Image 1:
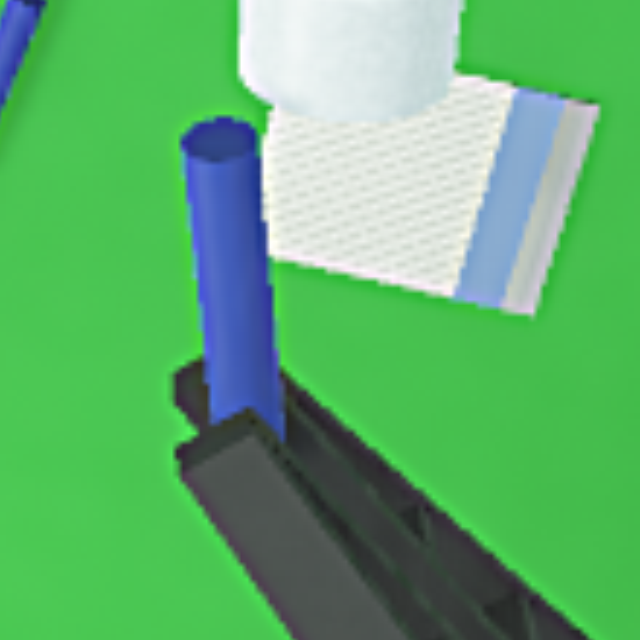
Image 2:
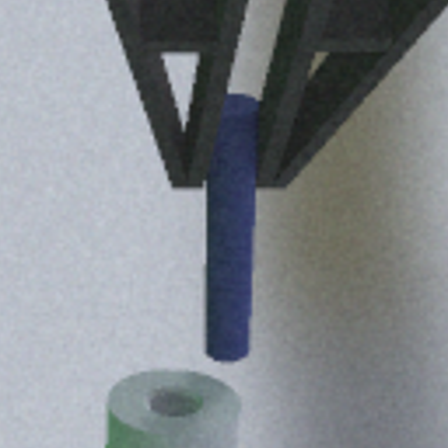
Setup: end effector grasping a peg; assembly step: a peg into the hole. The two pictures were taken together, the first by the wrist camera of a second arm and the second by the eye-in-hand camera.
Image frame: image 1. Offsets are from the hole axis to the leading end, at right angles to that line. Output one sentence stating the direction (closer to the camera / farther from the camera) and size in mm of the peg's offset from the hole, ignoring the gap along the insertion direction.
The peg is 6.7 mm closer to the camera.
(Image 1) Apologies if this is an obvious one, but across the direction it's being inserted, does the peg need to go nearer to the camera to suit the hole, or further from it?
further
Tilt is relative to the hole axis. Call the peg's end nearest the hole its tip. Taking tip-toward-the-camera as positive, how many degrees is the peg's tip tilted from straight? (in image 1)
4.5 degrees
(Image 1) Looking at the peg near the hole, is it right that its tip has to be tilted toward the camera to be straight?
No
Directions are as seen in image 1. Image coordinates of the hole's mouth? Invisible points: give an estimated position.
(345, 68)
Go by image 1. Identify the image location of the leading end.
(219, 139)
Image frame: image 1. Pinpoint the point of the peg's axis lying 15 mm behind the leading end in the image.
(240, 343)
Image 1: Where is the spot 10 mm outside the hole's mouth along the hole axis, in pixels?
(331, 212)
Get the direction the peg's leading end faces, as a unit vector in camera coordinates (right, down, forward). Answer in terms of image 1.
[-0.12, -0.82, -0.56]
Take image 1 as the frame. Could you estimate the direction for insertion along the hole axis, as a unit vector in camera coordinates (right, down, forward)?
[0.02, -0.86, -0.51]
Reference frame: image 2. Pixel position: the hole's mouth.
(174, 401)
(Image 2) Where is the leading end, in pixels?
(227, 349)
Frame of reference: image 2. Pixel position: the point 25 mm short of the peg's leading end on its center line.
(233, 121)
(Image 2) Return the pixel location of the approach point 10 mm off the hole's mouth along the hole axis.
(179, 306)
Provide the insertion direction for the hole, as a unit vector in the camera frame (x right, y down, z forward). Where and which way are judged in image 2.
[0.01, 0.87, 0.50]
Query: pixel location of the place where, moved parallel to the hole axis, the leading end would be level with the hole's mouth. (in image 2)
(226, 362)
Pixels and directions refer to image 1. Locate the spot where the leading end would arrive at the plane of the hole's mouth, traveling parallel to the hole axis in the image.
(221, 117)
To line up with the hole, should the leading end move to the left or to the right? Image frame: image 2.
left
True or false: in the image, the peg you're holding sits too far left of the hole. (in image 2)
False
